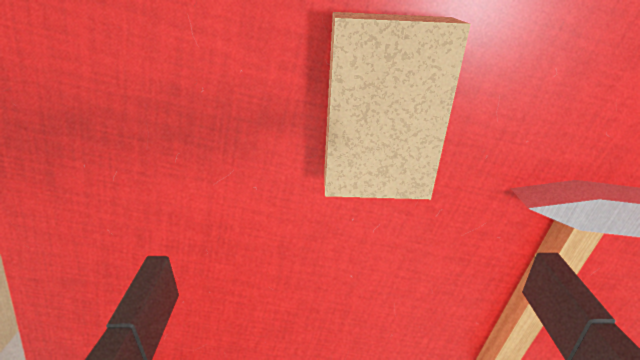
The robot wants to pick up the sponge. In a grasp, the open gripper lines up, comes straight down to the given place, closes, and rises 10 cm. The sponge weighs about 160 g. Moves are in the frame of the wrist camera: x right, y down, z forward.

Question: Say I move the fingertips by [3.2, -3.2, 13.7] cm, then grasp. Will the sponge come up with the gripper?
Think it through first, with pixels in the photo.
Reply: Open fingertips: [305, 174] and [459, 173]
Their height above the table: 1.0 cm
Way in: clear.
The fingers overlap it by 1.8 cm from their tips.
Width at the pads: 6.7 cm
Once gripped, the pads press on it head-on.
Weight: about 160 g
Center of mass: [384, 111], 4.6 cm horizontally from the middle of where it's gripped
The pads can hold that.
Answer: Yes.

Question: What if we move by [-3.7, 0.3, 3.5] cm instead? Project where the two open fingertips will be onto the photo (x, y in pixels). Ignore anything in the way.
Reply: [115, 258] and [382, 256]

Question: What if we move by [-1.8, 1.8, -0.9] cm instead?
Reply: [92, 352] and [478, 348]

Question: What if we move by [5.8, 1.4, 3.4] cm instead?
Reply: [362, 287] and [628, 285]

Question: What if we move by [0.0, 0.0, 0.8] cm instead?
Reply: [185, 268] and [513, 266]
